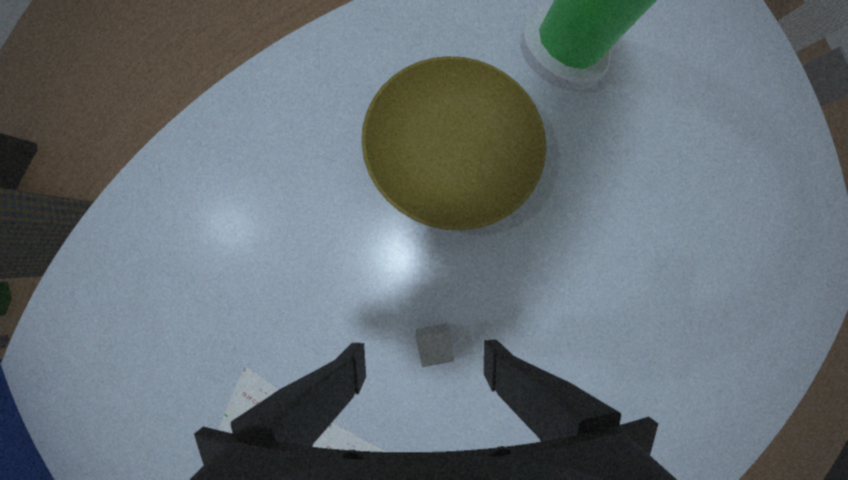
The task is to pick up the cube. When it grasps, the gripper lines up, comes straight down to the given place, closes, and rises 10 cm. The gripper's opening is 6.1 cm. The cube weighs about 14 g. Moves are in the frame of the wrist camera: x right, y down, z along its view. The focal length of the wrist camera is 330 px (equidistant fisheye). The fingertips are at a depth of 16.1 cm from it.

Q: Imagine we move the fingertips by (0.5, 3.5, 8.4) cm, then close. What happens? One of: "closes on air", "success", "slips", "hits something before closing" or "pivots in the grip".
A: success

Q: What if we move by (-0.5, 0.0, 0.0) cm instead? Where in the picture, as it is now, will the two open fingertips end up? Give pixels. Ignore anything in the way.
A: (355, 359) and (473, 357)

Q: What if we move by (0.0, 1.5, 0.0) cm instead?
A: (366, 385) and (482, 383)

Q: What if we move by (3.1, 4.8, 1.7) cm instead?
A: (425, 422) and (524, 414)

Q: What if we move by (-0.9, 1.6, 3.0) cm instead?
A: (359, 365) and (459, 364)

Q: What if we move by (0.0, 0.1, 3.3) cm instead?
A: (374, 342) and (474, 340)

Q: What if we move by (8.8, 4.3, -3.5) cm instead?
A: (544, 460) and (646, 435)

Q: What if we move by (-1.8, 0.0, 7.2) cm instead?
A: (358, 324) and (441, 323)

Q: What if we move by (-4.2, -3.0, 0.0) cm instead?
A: (286, 300) and (401, 301)
